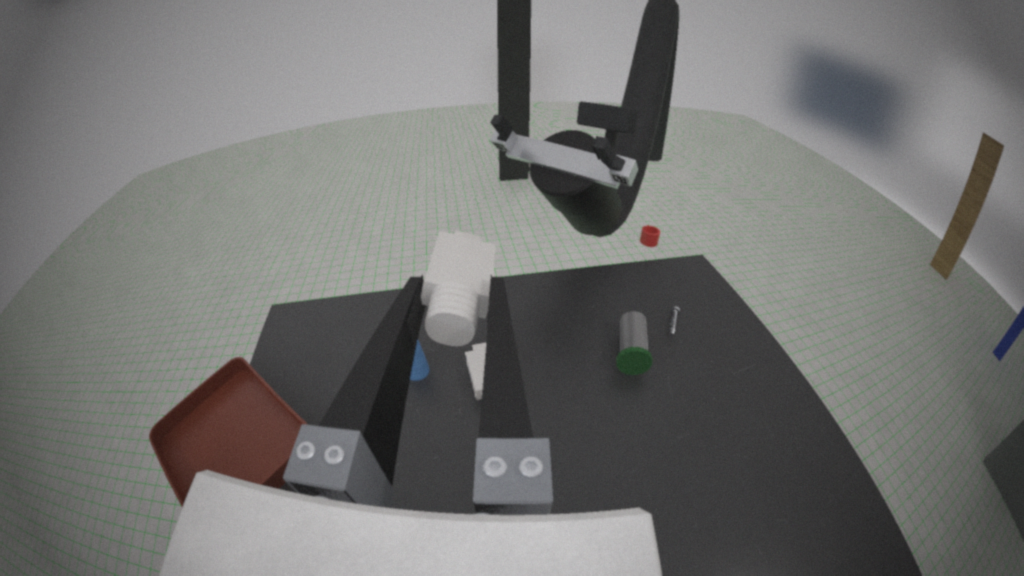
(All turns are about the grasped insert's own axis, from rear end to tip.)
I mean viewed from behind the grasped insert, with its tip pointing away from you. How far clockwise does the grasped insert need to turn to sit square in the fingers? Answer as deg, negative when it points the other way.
-16.6
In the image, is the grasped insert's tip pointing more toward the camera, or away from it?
away
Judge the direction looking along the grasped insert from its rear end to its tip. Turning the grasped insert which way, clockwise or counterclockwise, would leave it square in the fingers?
counterclockwise
